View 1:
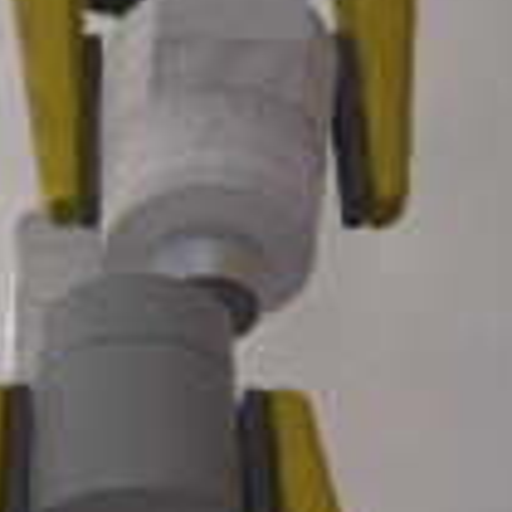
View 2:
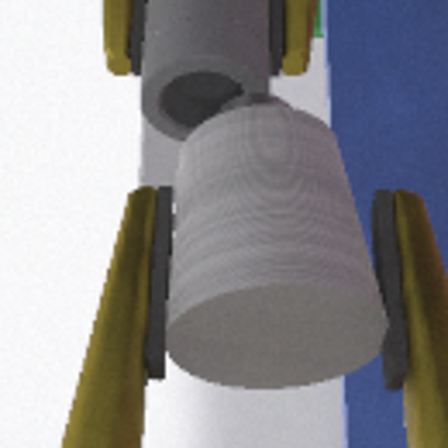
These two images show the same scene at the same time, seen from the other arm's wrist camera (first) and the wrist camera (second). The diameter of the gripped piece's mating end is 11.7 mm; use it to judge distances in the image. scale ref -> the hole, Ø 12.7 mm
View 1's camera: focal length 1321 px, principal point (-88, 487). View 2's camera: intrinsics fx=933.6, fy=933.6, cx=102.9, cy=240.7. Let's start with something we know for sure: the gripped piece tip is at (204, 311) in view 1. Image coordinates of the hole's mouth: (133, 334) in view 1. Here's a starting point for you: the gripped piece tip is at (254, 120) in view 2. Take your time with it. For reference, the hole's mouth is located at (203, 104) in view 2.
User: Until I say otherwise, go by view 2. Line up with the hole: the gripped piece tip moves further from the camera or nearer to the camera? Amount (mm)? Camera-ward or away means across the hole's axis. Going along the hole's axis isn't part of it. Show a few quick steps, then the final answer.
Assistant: Leading end at (254, 120), hole at (203, 104)
Gap along the axis ≈ 4.4 mm
Pushed straight in, it lands at (254, 97)
Its miss has a component of 7.1 px nearer to the camera
Scale that way ≈ 4.66 px/mm
Offset = 7.1 / 4.66 = 1.5 mm
Answer: further, 1.5 mm
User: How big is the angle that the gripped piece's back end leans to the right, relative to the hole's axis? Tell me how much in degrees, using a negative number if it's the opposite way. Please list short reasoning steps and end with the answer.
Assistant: Leading end at (254, 120)
30 mm back along its center line: (271, 301)
If it were straight, that would be at (253, 301)
The difference has a component of 17.5 px to the right
At about 8.12 px/mm, that's 17.5 / 8.12 = 2.2 mm
Its back end leans asin(2.2 / 30) = 4° that way, so its leading end points to the left
Answer: 4
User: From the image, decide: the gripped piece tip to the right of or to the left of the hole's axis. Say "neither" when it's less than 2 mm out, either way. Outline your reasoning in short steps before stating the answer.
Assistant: Leading end at (254, 120), hole at (203, 104)
Gap along the axis ≈ 4.4 mm
Pushed straight in, it lands at (254, 97)
Its miss has a component of 50.1 px to the right
Scale that way ≈ 6.89 px/mm
Offset = 50.1 / 6.89 = 7.3 mm
Answer: right
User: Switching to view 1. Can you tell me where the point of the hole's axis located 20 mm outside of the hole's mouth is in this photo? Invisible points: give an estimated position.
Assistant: (132, 189)
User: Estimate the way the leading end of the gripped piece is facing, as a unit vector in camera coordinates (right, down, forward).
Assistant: [-0.16, 0.84, -0.53]
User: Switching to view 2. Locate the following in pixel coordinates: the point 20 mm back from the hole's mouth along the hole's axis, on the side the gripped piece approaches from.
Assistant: (199, 214)
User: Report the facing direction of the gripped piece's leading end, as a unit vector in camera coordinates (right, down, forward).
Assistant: [0.02, -0.83, 0.56]
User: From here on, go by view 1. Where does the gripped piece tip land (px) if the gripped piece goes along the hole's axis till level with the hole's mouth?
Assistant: (206, 345)
